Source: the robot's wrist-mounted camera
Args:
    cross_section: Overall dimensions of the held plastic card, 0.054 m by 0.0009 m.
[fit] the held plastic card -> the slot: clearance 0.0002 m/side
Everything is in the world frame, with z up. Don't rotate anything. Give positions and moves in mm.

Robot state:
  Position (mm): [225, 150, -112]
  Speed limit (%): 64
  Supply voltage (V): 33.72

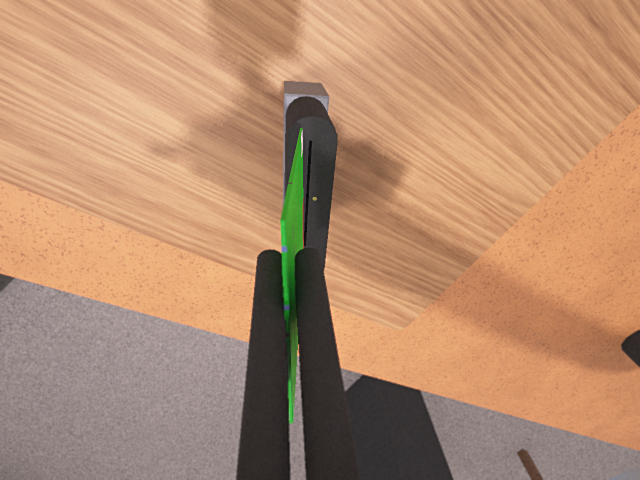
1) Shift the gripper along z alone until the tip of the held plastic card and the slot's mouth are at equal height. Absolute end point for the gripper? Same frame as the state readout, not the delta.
[225, 150, -121]
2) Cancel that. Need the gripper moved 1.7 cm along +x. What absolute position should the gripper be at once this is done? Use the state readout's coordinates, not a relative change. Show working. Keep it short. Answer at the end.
Now at [225, 150, -112]
Move by [17, 0, 0]
x: 225 + 17 = 242
y: 150 + 0 = 150
z: -112 + 0 = -112
So: [242, 150, -112]
